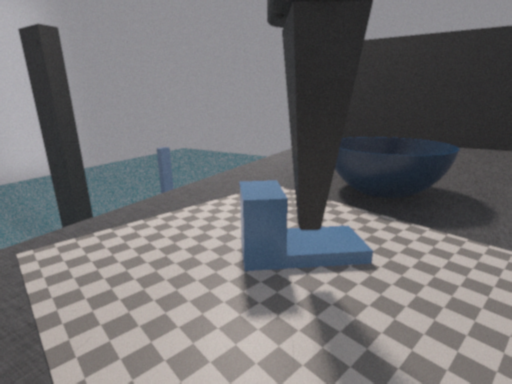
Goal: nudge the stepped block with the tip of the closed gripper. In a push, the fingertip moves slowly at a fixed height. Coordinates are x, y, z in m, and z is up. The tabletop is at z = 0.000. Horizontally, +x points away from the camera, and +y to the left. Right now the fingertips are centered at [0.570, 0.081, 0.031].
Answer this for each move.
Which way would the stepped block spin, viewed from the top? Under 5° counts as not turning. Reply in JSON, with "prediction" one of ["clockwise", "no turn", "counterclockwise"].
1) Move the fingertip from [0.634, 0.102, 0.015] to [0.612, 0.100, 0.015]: {"prediction": "no turn"}
